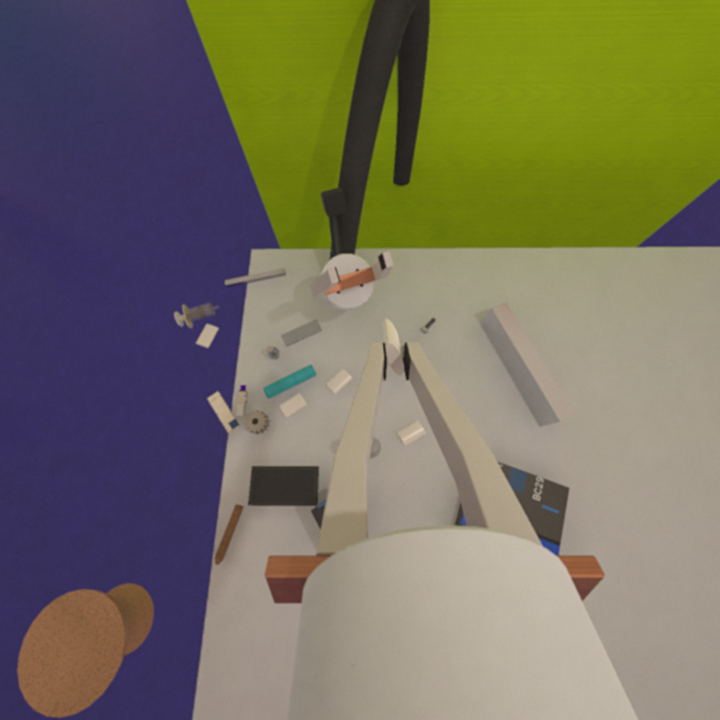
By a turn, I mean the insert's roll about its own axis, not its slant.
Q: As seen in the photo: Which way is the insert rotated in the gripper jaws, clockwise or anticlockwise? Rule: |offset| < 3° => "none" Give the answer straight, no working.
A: anticlockwise

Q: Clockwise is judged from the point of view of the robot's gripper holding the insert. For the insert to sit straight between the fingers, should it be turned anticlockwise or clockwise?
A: clockwise

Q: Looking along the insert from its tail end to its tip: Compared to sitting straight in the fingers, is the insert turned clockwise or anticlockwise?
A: anticlockwise

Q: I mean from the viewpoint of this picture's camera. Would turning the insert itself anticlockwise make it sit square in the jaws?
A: no

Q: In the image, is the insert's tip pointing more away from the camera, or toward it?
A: away
